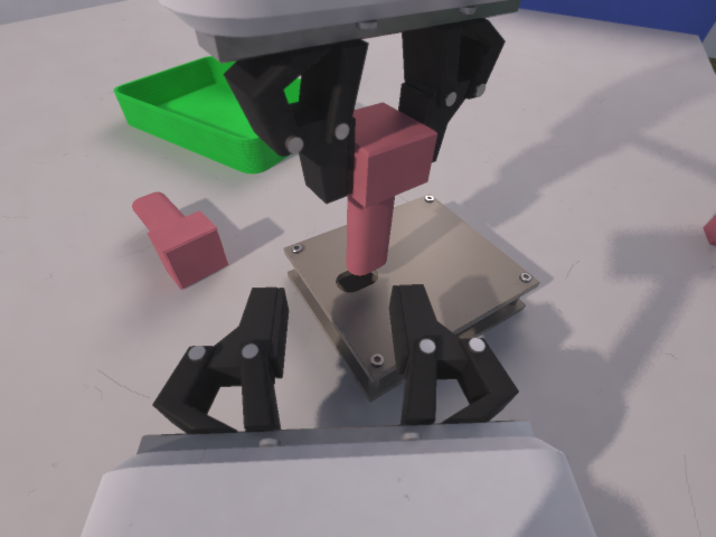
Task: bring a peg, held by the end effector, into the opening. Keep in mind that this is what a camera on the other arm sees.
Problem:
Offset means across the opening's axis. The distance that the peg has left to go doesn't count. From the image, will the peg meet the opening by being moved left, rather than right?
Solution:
Yes

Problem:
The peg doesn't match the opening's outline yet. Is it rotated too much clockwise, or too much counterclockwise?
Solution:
It's rotated too much counterclockwise.

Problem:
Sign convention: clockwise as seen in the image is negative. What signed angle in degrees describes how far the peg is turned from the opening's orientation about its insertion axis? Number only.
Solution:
4

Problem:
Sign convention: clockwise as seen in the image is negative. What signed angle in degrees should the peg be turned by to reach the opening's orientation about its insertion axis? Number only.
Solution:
-4
